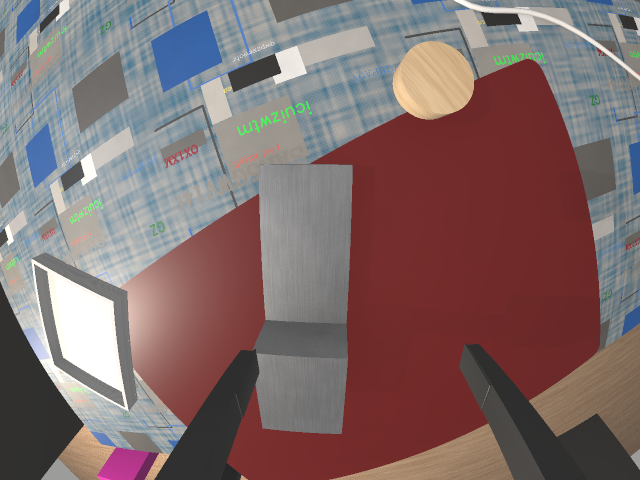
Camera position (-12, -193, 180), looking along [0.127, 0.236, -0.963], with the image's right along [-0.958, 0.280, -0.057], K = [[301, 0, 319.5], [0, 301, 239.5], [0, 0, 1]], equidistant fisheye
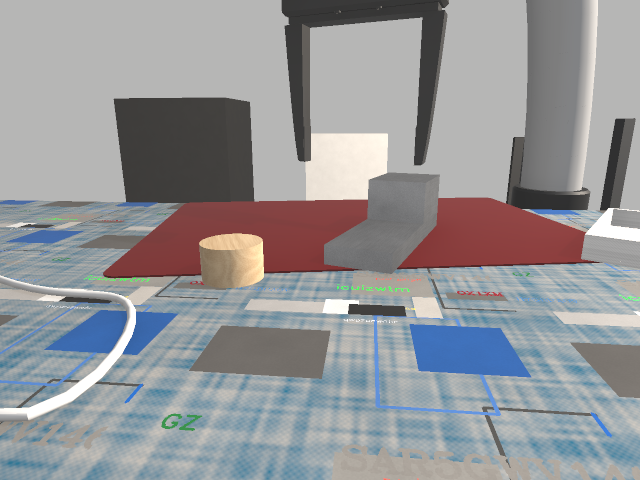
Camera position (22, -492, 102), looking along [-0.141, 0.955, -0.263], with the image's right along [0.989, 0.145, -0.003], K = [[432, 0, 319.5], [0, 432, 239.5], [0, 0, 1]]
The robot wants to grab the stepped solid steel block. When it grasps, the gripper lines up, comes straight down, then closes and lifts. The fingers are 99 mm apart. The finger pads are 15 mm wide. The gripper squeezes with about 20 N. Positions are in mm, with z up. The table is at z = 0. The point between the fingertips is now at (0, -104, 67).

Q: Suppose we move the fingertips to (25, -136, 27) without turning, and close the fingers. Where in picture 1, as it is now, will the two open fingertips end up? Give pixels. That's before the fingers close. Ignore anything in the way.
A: (216, 280) and (388, 279)

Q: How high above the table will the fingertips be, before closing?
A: 27 mm

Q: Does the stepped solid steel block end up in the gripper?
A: No

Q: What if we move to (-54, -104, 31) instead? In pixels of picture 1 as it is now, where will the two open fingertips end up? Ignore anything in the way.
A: (363, 302) and (518, 293)

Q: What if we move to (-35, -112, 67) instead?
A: (322, 334) and (522, 320)

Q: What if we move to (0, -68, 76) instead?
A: (280, 422) and (467, 412)

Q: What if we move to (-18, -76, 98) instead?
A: (304, 443) and (515, 421)

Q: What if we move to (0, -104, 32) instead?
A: (271, 324) and (441, 320)

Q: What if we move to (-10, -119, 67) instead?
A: (265, 331) and (479, 324)

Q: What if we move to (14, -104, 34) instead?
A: (249, 329) and (419, 328)

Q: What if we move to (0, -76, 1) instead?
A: (294, 334) and (432, 330)
